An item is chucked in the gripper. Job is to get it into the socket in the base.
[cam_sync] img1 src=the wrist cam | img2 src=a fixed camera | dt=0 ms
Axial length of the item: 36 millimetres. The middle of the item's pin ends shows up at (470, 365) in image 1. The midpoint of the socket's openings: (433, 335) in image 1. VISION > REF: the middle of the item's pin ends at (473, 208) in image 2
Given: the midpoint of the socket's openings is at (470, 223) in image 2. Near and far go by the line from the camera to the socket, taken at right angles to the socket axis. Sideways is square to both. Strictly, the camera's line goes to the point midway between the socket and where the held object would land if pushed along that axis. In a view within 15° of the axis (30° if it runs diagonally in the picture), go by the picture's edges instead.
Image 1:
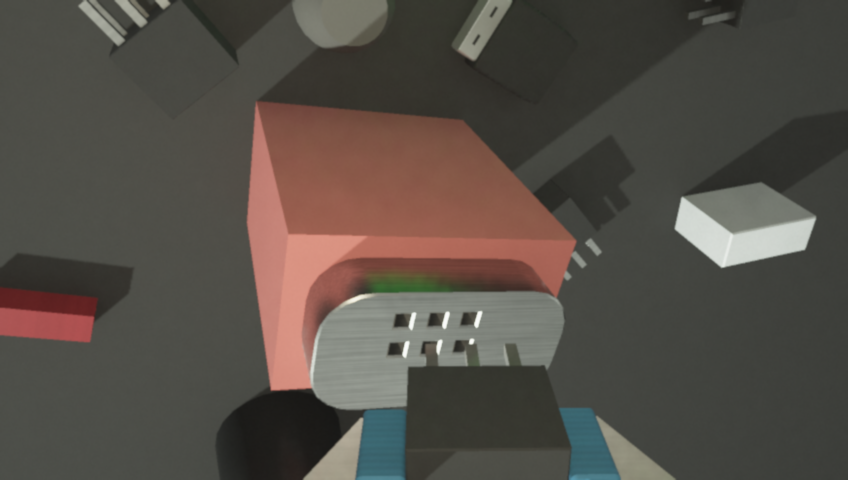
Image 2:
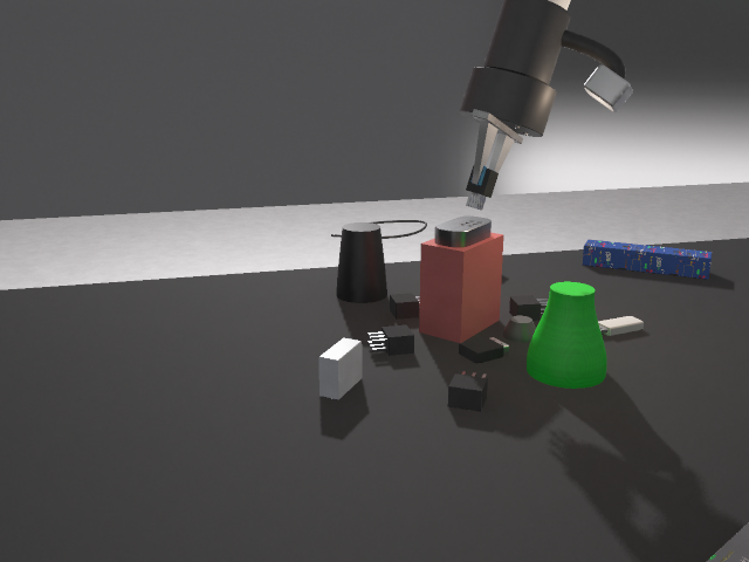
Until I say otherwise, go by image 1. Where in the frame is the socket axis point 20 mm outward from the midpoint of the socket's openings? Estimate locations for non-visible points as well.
(463, 397)
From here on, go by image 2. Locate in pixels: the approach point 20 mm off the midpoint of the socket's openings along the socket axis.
(471, 201)
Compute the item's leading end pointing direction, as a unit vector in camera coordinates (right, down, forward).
[-0.29, 0.95, 0.13]
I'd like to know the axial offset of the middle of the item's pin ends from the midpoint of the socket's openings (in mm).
15.1 mm
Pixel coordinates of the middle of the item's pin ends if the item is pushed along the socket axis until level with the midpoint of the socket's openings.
(473, 224)
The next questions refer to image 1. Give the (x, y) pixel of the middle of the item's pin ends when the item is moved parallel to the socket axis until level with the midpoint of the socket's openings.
(446, 321)
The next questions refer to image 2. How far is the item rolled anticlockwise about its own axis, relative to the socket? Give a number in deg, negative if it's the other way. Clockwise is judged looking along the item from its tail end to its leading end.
+10.4
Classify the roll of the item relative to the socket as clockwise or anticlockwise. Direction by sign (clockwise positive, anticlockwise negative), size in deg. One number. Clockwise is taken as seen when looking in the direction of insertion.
-10.4
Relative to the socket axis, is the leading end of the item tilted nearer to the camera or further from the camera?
nearer
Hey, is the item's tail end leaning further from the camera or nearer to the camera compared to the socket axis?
further
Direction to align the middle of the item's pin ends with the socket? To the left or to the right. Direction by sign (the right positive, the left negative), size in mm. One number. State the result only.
-2.2
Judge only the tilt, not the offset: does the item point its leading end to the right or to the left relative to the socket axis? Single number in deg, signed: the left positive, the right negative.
+15.2
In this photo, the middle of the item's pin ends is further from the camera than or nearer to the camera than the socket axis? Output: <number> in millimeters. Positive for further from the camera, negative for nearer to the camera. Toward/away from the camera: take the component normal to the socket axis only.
-3.9
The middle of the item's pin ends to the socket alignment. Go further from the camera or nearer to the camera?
further
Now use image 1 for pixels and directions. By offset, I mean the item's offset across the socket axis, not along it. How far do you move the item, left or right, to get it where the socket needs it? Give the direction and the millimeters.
4.0 mm left
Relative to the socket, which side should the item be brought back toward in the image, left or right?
Left
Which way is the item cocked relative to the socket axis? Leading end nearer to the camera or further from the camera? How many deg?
further, 16.2°
